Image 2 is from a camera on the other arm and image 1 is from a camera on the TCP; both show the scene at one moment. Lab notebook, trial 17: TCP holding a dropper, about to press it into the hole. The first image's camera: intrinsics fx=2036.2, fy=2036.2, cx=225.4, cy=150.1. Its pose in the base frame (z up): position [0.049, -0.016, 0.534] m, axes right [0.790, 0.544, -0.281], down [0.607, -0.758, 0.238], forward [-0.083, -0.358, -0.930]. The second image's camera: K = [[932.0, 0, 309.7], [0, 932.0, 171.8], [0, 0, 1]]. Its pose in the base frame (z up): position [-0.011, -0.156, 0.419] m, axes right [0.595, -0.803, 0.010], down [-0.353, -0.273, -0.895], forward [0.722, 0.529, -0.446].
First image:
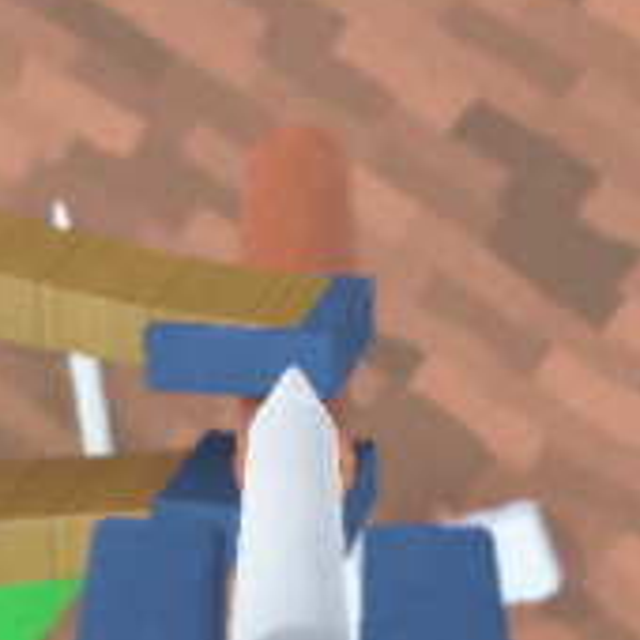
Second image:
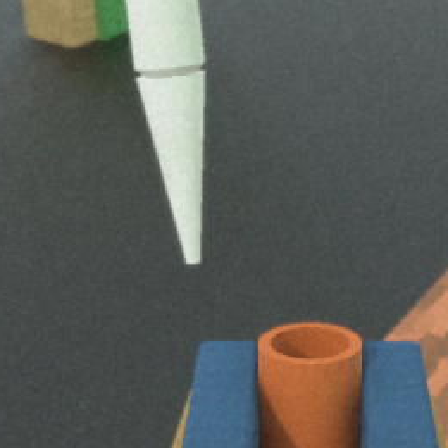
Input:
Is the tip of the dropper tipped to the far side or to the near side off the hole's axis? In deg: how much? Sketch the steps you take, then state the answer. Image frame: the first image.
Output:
Tip at [293, 374]
50 mm back along its center line: [291, 563]
If it were straight, that would be at [288, 624]
The difference has a component of 59.8 px to the near side
At about 13.76 px/mm, that's 59.8 / 13.76 = 4.3 mm
Its back end leans asin(4.3 / 50) = 5° that way, so its tip points to the far side
So: far side, 5 degrees

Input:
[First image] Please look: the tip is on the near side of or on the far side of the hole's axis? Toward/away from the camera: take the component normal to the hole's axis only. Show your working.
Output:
The first image: tip at [293, 374], hole at [294, 466]
The second image: tip at [193, 262], hole at [310, 342]
Let g be the gap along the axis, d the offset away from the first image's camera, and s the offset to the right in the first image
s ≈ -0.2 mm
In the first image it looks -8.3 mm out along the axis: 0.38 g + 0.93 d = -8.3
In the second image it looks 8.6 mm out along the axis: 0.92 g - 0.02 d + 0.39 s = 8.6
Solving: g = 9.2 mm, d = -12.7 mm
So: near side
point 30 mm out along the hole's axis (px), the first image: [292, 604]
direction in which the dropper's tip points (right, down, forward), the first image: [0.04, -0.14, 0.99]
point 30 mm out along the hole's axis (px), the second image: [310, 70]
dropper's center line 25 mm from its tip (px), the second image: [165, 29]
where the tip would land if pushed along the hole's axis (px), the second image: [195, 341]
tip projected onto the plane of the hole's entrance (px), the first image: [294, 341]

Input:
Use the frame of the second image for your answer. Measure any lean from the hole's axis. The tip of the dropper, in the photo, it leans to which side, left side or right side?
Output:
right

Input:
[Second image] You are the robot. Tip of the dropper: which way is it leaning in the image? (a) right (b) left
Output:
a
